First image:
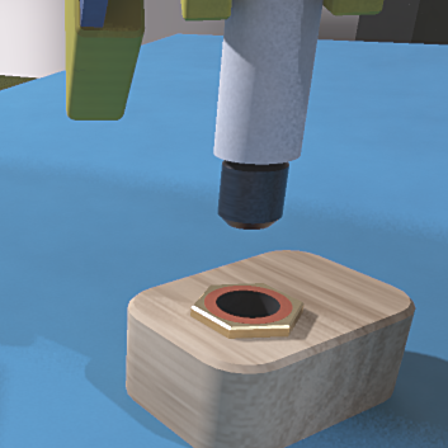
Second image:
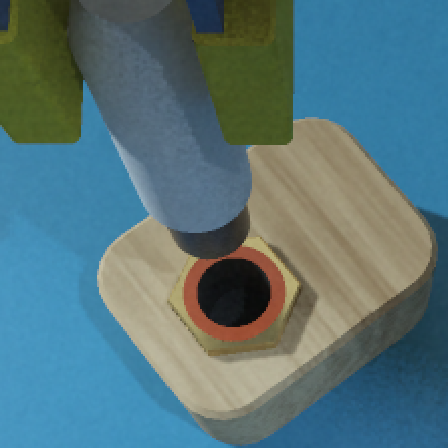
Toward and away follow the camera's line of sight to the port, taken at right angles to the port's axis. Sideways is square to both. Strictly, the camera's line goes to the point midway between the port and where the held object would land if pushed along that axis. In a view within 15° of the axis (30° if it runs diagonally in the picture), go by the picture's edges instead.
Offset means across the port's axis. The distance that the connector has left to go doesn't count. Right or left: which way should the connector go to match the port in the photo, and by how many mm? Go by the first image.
Right, 1.8 mm
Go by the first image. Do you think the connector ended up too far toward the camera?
No
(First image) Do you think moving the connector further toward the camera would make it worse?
No
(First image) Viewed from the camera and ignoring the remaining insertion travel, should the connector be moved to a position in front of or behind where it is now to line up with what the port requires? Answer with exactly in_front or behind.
in_front
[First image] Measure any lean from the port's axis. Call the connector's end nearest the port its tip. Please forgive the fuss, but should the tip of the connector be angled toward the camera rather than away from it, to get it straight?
No
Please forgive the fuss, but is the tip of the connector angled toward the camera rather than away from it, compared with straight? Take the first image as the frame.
Yes
